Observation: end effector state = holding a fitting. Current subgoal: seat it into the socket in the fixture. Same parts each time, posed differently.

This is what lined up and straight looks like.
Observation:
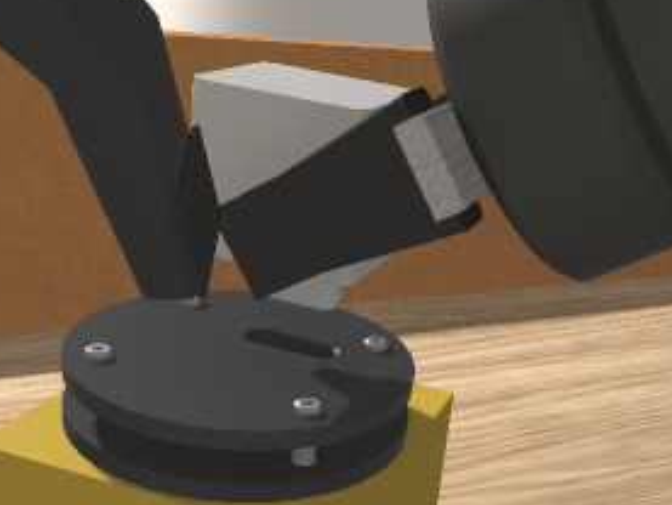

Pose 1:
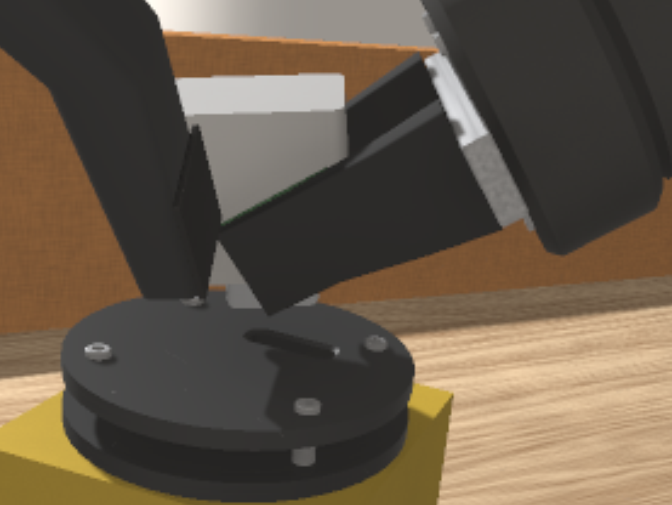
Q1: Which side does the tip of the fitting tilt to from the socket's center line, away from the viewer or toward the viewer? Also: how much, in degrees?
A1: Away, 3°

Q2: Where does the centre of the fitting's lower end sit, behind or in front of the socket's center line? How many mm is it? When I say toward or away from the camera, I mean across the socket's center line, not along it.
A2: Behind, 4.5 mm

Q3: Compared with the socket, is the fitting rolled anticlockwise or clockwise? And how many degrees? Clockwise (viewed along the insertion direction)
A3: Anticlockwise, 22°
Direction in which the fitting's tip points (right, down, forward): [0.01, 0.88, 0.47]
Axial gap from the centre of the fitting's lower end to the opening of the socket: 8.7 mm

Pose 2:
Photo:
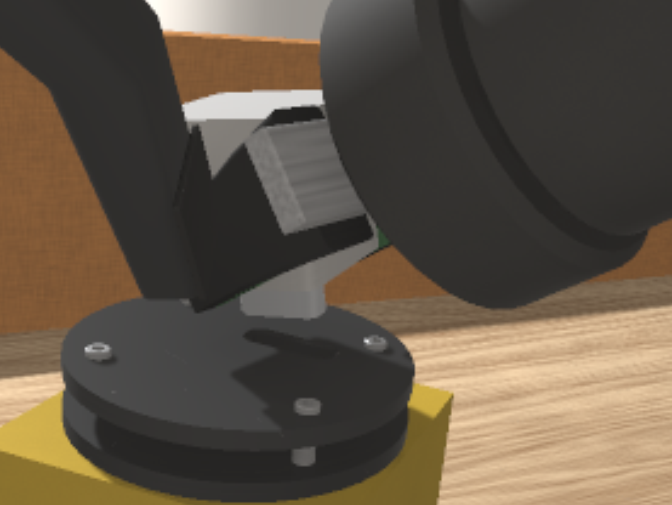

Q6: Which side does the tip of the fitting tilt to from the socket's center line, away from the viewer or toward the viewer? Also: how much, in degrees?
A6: Toward, 2°

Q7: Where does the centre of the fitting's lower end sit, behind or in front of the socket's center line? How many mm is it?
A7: Behind, 5.0 mm

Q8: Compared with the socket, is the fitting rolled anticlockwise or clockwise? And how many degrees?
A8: Clockwise, 5°
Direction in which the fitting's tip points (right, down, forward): [0.09, 0.91, 0.40]
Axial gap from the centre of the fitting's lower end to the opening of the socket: 5.9 mm

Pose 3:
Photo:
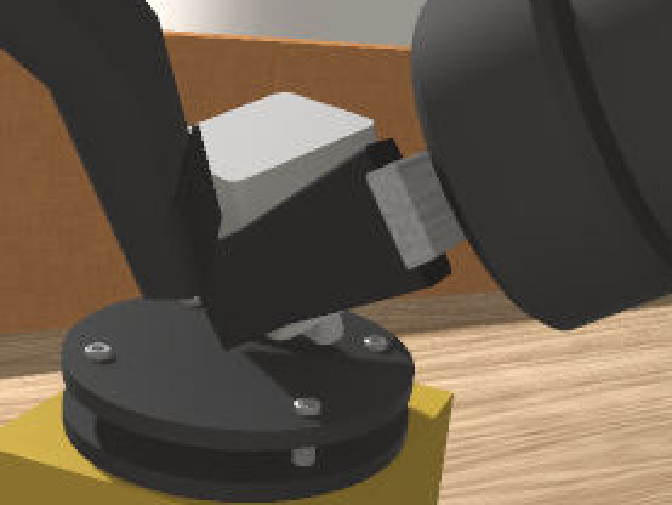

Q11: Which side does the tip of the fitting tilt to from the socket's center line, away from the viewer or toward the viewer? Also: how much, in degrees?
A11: Away, 9°

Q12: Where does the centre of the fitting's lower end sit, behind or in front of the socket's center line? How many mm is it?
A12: Behind, 2.4 mm

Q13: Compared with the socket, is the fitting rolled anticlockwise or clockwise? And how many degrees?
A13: Clockwise, 34°
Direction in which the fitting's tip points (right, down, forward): [0.14, 0.82, 0.56]
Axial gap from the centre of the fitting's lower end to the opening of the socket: 3.7 mm

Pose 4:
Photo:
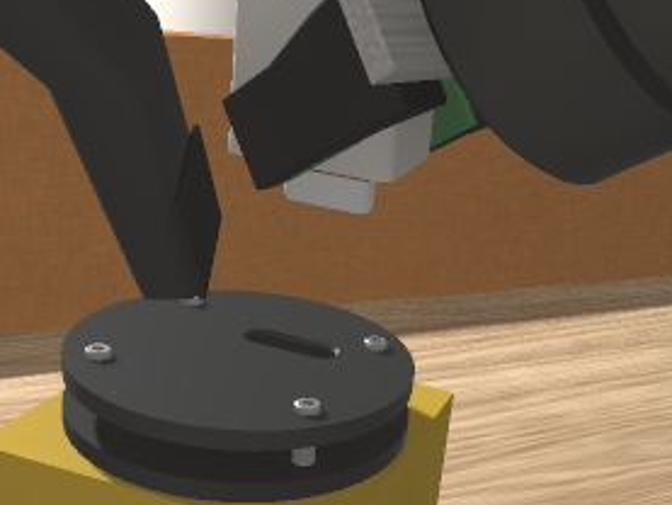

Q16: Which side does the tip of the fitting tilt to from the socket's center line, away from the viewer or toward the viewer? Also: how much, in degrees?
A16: 0°

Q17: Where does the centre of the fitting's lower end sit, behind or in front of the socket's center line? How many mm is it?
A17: Behind, 16.6 mm

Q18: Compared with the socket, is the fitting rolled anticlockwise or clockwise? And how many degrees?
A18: Anticlockwise, 3°
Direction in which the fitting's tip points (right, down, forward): [-0.14, 0.90, 0.41]
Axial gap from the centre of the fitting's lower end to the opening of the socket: 30.8 mm
